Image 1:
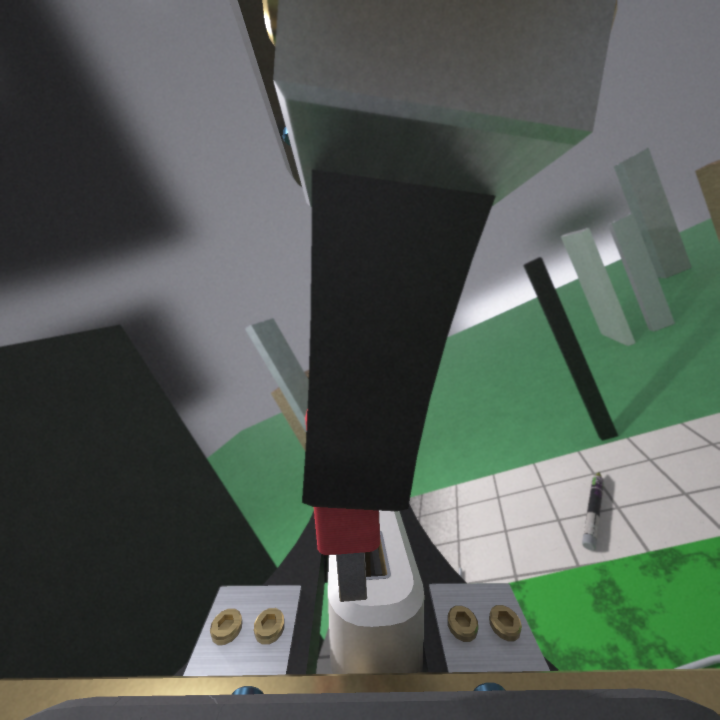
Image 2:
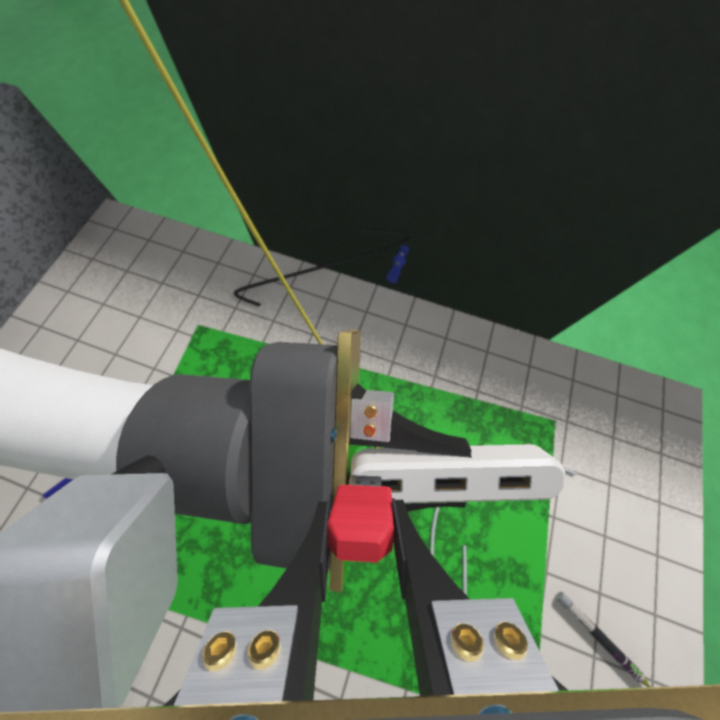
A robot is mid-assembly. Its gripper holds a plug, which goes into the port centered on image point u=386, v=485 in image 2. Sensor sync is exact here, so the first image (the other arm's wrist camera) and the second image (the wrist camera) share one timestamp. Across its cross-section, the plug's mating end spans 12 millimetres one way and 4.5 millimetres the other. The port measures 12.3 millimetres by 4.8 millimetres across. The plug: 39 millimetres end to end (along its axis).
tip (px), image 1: (352, 569)
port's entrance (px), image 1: (371, 552)
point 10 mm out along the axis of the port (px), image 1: (370, 507)
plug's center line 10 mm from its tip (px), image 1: (349, 521)
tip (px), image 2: (366, 480)
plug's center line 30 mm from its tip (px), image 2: (360, 530)
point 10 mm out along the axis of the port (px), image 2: (388, 500)
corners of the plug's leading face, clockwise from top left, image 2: (350, 474), (381, 476), (381, 487), (350, 485)
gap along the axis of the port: 3.4 mm
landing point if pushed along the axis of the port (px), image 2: (365, 476)
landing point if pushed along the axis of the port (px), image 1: (352, 586)
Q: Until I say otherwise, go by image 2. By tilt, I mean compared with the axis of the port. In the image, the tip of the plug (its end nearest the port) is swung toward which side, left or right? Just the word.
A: right
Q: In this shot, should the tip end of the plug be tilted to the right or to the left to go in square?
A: It should be tilted to the left.
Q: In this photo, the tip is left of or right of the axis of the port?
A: left
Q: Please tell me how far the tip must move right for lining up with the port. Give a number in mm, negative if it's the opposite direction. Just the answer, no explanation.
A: 7.5
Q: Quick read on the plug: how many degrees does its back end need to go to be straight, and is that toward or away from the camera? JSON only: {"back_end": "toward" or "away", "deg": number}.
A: {"back_end": "away", "deg": 3}
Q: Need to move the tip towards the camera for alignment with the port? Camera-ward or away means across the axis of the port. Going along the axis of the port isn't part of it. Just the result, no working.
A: no
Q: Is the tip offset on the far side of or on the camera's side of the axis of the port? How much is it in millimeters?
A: camera's side, 5.1 mm
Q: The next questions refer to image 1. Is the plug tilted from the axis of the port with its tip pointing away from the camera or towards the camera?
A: away
